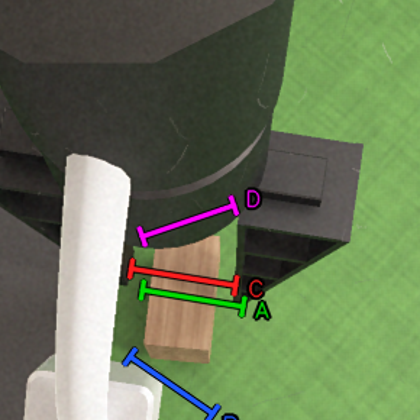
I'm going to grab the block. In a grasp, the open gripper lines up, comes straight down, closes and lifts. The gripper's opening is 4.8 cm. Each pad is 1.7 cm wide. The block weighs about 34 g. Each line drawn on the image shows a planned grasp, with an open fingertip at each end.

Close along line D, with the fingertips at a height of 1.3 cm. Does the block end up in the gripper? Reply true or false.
false
